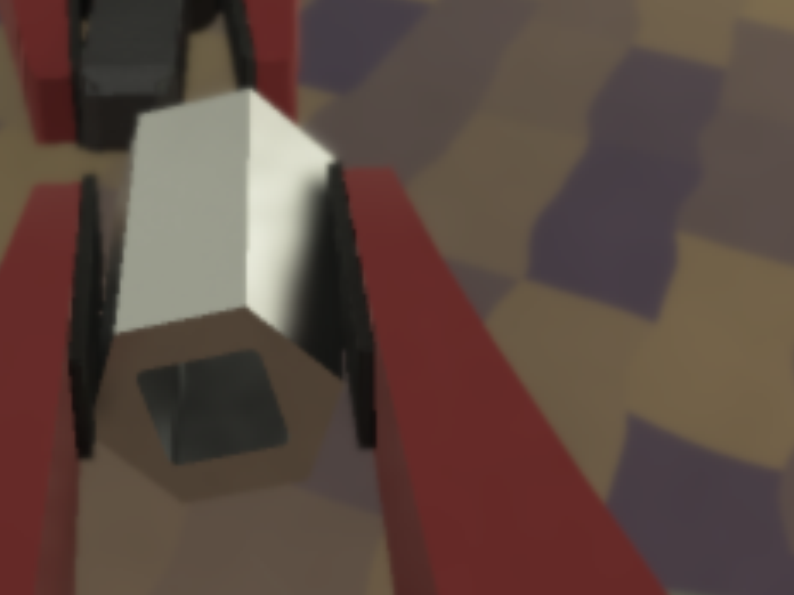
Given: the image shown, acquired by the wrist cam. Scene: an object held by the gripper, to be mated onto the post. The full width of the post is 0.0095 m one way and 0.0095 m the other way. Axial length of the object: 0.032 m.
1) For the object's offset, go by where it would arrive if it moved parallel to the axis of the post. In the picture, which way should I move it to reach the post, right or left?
left

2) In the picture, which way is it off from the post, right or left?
right

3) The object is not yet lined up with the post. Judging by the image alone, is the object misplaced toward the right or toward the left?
Toward the right

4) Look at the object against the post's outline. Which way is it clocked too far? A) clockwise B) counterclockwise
B

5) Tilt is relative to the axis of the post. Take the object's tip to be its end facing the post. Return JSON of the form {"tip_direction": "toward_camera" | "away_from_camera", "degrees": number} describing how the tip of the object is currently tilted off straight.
{"tip_direction": "toward_camera", "degrees": 3}

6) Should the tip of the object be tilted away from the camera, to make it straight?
Yes

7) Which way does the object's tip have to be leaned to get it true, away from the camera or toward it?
Away
